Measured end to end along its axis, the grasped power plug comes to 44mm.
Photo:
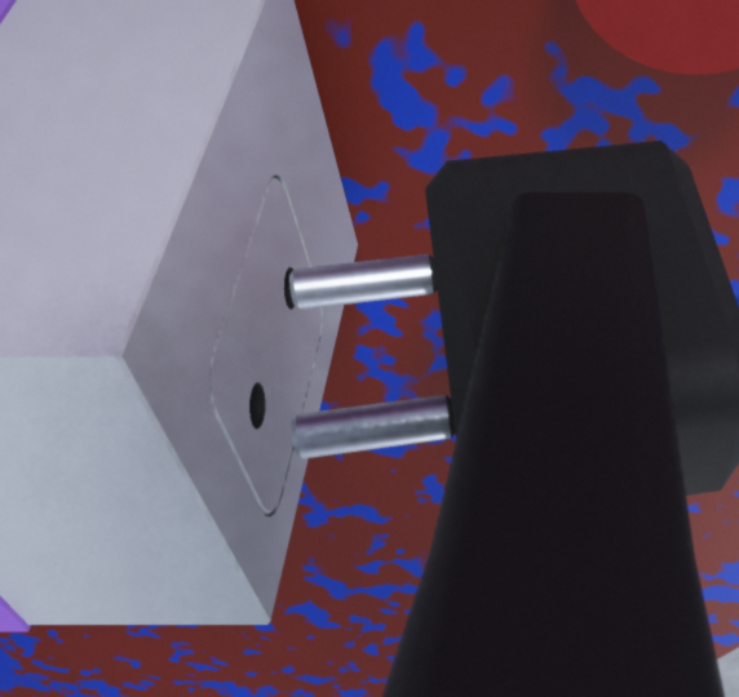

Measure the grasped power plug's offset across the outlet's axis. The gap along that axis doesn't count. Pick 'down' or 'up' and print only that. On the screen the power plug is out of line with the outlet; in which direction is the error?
down

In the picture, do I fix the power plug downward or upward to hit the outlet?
Fix it upward in the picture.

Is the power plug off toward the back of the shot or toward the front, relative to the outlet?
Toward the front

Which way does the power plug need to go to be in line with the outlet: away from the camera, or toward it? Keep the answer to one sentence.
It needs to go away from the camera.

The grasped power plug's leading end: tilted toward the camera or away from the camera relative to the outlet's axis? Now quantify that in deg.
Toward, 9 degrees

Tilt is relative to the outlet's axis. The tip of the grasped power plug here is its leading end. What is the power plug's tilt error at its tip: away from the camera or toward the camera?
The tip is off by 9° toward the camera.

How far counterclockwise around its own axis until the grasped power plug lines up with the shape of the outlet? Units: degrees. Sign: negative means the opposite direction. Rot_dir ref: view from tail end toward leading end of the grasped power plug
-3

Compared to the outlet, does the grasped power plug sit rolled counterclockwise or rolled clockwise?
Counterclockwise

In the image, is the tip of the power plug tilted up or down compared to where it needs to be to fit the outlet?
down

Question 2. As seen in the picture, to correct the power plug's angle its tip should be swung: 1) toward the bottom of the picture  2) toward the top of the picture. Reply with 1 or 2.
2

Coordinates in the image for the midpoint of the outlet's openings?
(274, 344)

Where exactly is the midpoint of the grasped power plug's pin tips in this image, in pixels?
(293, 359)

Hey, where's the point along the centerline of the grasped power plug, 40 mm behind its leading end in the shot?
(676, 312)

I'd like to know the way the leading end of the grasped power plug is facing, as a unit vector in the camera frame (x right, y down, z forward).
[-0.98, 0.13, -0.16]

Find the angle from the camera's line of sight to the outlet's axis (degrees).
72 degrees

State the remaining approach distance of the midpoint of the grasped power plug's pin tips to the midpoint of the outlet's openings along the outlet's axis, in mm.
9.2 mm

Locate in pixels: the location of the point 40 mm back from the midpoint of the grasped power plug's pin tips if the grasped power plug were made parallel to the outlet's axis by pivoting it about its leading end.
(687, 359)

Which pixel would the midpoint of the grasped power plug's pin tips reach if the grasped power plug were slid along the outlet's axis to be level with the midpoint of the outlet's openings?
(203, 359)
